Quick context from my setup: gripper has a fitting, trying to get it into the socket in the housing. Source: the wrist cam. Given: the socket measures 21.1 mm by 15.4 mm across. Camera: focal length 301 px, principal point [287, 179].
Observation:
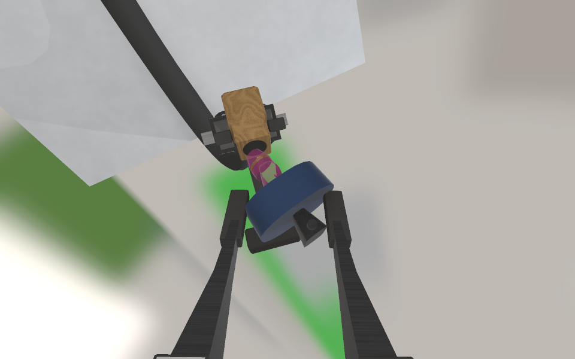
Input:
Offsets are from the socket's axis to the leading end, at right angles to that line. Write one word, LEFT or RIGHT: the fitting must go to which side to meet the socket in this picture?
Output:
RIGHT
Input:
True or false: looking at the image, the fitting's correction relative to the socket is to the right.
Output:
True
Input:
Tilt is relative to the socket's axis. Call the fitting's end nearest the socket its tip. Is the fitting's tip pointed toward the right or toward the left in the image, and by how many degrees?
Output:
Toward the left, 19°
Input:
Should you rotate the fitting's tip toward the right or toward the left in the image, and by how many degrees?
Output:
Toward the right, 19°
